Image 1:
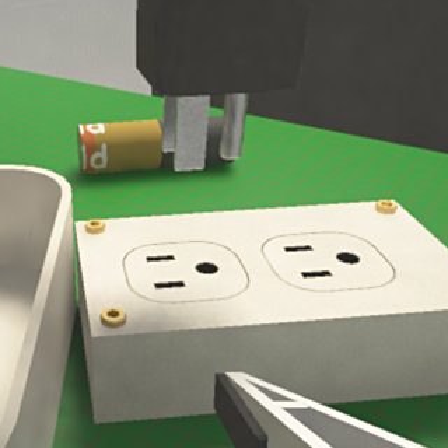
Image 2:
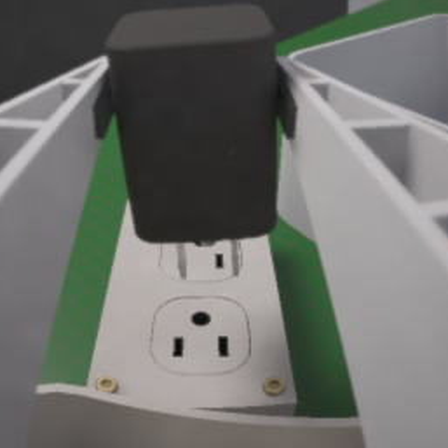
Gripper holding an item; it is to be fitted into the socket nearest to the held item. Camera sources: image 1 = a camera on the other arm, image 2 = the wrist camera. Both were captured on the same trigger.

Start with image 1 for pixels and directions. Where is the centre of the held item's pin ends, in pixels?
[204, 158]
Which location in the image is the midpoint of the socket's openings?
[184, 269]
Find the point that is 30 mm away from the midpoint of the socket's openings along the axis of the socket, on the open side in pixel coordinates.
[194, 157]
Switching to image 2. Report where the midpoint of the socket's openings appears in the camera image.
[200, 333]
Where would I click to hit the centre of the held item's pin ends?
[209, 256]
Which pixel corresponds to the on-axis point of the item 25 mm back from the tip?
[202, 177]
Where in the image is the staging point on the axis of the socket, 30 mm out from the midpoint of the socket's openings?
[200, 263]
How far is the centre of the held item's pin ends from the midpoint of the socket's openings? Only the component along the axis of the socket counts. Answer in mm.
30.6 mm
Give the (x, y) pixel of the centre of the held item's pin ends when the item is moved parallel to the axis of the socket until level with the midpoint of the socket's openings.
[208, 328]
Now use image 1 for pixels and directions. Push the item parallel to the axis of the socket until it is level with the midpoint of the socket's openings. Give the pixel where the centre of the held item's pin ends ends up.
[193, 274]
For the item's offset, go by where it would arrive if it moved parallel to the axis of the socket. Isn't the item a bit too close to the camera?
Yes
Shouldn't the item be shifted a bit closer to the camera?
No
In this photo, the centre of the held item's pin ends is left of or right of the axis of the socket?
Right
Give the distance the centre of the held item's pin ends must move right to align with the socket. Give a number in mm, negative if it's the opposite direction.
-2.3
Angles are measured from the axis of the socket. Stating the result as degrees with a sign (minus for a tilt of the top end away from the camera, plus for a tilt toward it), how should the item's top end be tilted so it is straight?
+3°
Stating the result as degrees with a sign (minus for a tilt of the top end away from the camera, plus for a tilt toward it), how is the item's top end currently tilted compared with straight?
-3°
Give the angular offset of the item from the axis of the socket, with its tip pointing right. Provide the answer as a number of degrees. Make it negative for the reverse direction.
1
